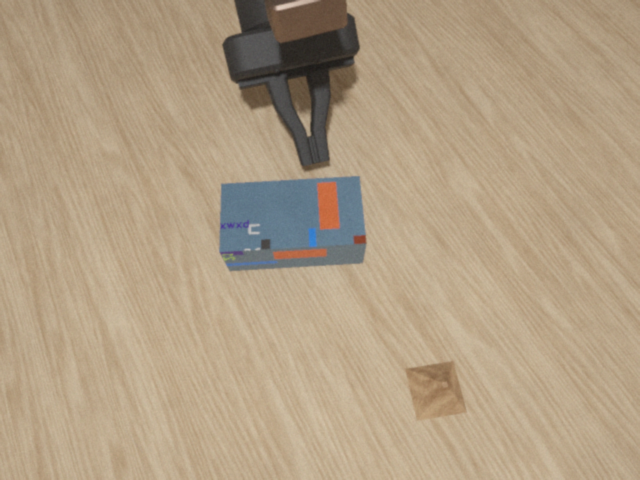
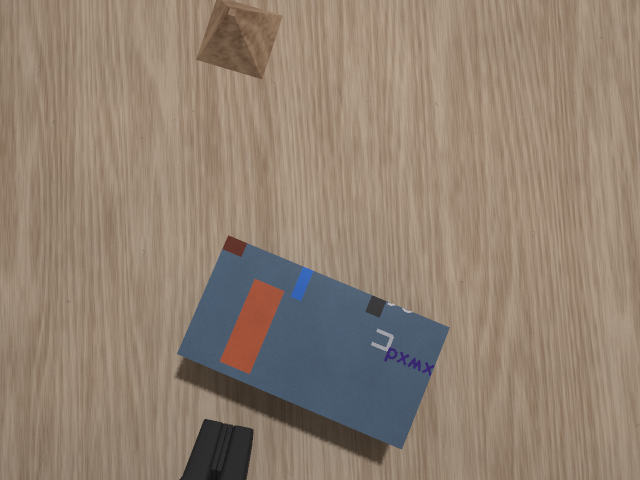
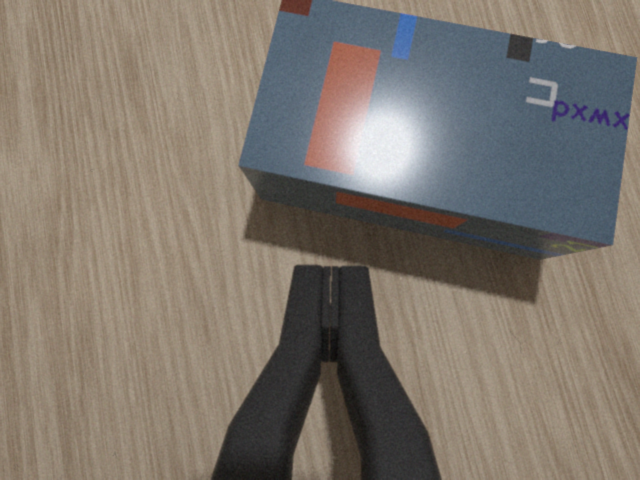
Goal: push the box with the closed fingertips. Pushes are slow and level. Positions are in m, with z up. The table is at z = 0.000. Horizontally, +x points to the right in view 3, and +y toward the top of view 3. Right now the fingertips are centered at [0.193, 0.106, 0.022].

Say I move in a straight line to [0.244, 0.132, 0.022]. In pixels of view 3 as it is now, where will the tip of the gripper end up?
[479, 209]

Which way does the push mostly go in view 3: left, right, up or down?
right

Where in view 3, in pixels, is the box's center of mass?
[423, 137]

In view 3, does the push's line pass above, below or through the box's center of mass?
Below it

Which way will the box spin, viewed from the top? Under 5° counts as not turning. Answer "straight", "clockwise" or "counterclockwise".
counterclockwise
